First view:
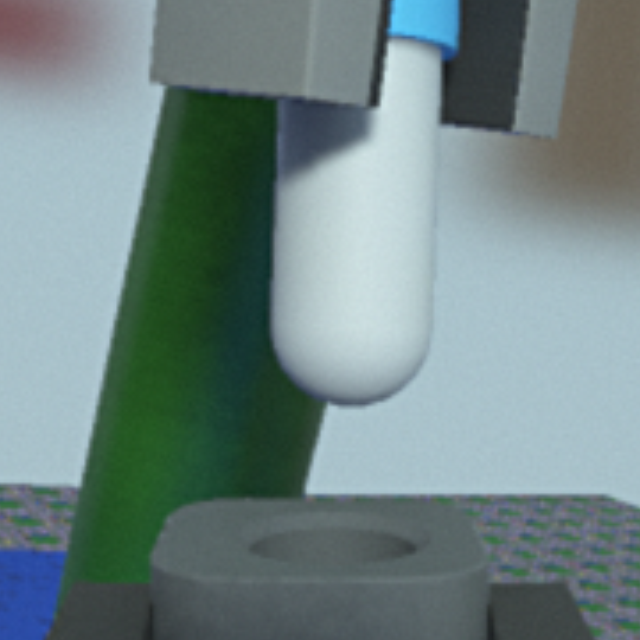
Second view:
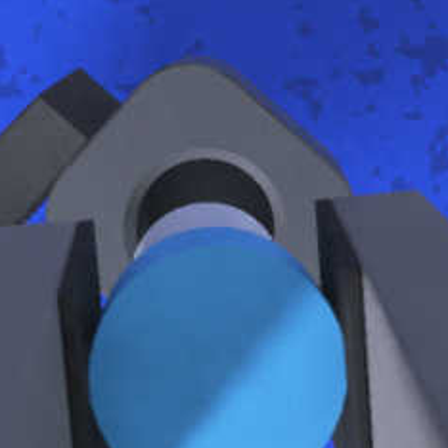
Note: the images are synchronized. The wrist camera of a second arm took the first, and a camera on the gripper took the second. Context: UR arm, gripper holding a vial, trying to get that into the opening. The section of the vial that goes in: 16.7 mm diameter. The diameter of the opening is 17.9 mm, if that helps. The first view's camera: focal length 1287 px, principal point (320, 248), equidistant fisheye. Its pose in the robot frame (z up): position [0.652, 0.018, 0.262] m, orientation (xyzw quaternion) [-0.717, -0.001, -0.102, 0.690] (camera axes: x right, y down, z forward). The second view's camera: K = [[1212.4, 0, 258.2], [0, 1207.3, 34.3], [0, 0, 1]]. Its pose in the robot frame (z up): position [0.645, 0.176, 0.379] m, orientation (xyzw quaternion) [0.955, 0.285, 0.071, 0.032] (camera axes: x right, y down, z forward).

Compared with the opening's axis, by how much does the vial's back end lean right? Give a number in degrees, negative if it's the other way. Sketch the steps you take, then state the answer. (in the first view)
Tip at (349, 405)
20 mm back along its center line: (356, 211)
If it were straight, that would be at (349, 211)
The difference has a component of 6.6 px right
At about 9.75 px/mm, that's 6.6 / 9.75 = 0.7 mm
Its back end leans asin(0.7 / 20) = 2° that way, so its tip points left
Answer: +2
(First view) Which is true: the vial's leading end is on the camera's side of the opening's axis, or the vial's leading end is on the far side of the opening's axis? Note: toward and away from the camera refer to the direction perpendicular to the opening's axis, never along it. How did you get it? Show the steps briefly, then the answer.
Tip at (349, 405), opening at (333, 536)
Gap along the axis ≈ 14.2 mm
Pushed straight in, it lands at (348, 537)
Its miss has a component of 1.6 px towards the camera
Scale that way ≈ 2.54 px/mm
Offset = 1.6 / 2.54 = 0.6 mm
Answer: Camera's side
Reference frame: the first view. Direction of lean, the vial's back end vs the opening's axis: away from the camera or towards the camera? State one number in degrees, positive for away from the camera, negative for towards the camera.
+4
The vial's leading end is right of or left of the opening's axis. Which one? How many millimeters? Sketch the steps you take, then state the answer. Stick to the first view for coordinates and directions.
Tip at (349, 405), opening at (333, 536)
Gap along the axis ≈ 14.2 mm
Pushed straight in, it lands at (348, 537)
Its miss has a component of 15.7 px right
Scale that way ≈ 9.5 px/mm
Offset = 15.7 / 9.5 = 1.7 mm
Answer: Right, 1.7 mm
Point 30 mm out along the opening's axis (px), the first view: (333, 252)
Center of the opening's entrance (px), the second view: (204, 229)
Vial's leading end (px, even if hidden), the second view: (205, 265)
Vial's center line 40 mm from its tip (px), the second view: (216, 352)
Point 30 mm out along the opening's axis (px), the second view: (189, 282)
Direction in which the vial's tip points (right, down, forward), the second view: [-0.07, 0.01, 1.00]
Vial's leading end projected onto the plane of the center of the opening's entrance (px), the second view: (211, 241)
